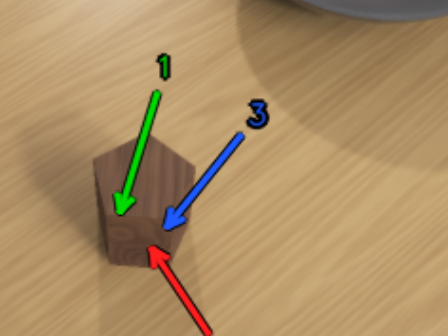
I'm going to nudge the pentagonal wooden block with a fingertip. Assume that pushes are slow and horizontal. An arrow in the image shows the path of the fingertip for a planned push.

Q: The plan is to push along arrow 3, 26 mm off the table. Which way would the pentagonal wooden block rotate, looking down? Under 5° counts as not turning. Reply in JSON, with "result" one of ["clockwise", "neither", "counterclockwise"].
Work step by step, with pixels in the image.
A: The push goes from (240, 135) to (167, 226).
In the image, it goes mostly down.
The center of mass is at (142, 205). Projected to the push's height, it's at (142, 195).
The push's line passes right of the center of mass.
Pushing down, right of the center of mass, turns it clockwise.
Answer: {"result": "clockwise"}
